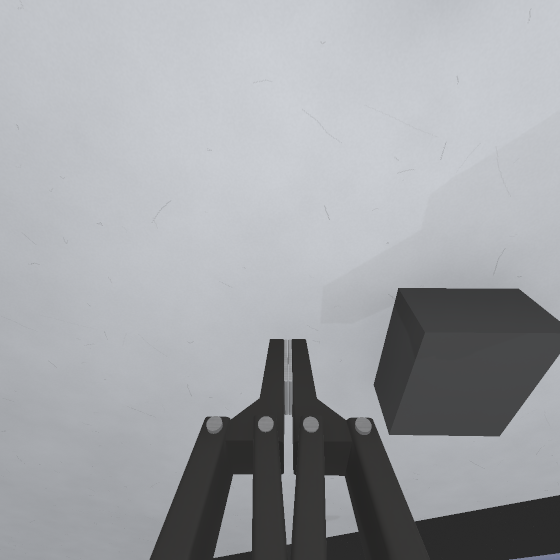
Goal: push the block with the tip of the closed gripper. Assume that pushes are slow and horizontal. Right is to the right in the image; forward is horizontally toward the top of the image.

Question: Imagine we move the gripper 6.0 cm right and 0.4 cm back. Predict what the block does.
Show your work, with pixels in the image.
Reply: The push goes from (287, 356) to (426, 365).
In the image, it goes mostly right.
The center of mass is at (450, 365). Projected to the push's height, it's at (453, 368).
The push's line passes through the center of mass.
Pushing right, through the center of mass, slides it with almost no turn.
Answer: It slides along with almost no turn.
